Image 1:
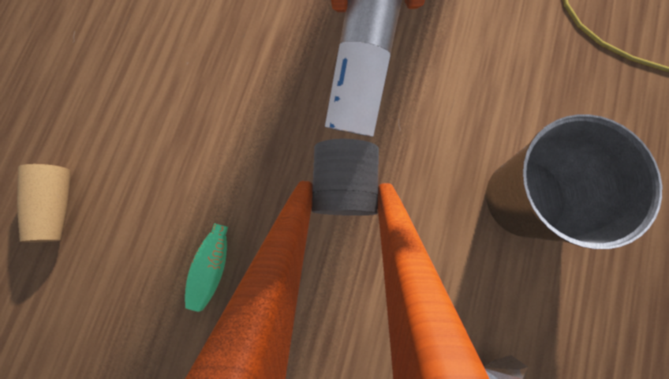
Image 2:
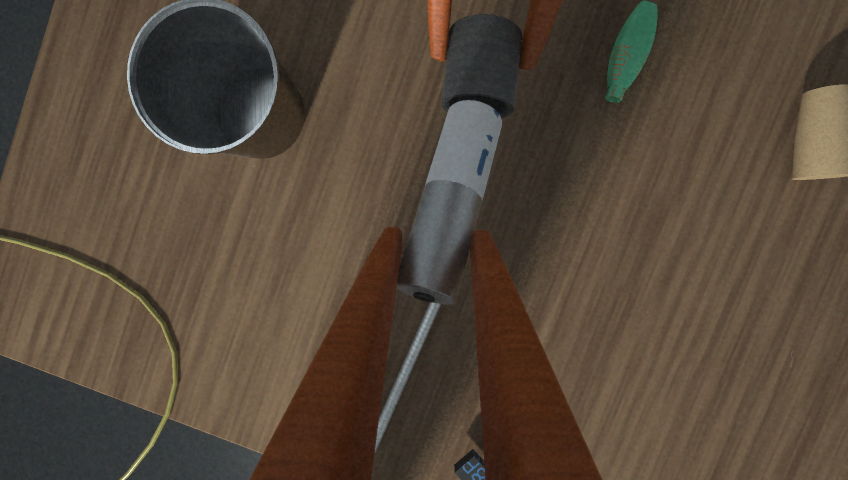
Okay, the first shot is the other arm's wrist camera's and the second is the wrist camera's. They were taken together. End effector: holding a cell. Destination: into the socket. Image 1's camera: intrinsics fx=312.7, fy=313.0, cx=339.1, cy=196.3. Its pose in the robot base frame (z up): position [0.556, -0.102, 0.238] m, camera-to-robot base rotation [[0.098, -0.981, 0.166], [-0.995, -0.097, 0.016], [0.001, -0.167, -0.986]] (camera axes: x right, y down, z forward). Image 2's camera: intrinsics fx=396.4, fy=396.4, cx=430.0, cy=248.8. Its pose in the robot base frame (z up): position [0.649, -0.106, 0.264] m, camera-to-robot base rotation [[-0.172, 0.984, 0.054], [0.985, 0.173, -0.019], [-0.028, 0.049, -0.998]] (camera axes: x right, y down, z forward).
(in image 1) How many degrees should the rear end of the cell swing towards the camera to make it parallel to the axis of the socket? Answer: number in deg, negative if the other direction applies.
-18
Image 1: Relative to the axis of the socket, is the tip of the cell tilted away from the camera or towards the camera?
Away
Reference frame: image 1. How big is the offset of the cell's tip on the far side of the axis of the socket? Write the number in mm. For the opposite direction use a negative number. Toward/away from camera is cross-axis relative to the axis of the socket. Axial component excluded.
-4.8
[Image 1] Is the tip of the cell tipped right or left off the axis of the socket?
Left
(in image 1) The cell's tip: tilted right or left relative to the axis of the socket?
Left
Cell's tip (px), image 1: (348, 132)
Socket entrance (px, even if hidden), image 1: (346, 148)
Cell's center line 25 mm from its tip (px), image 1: (360, 71)
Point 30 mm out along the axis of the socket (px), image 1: (348, 84)
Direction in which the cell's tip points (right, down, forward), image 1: [-0.19, 0.96, 0.19]
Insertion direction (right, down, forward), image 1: [-0.03, 0.99, -0.13]
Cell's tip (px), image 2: (474, 118)
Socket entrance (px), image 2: (477, 108)
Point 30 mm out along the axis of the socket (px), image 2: (468, 184)
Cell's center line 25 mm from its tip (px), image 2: (458, 175)
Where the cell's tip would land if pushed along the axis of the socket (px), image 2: (476, 103)
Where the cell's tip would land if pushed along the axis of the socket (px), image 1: (348, 145)
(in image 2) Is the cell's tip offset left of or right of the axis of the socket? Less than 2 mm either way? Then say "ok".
ok
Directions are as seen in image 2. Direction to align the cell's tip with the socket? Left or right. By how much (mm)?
Right, 0.5 mm
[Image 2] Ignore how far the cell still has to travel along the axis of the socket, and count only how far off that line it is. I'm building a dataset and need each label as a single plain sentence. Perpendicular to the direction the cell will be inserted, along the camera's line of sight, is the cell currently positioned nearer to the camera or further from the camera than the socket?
It is positioned nearer to the camera.
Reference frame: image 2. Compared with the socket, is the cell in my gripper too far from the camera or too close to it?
It's too close to the camera.
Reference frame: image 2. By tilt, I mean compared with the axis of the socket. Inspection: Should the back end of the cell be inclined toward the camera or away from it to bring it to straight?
The back end should be inclined 19° away from the camera.
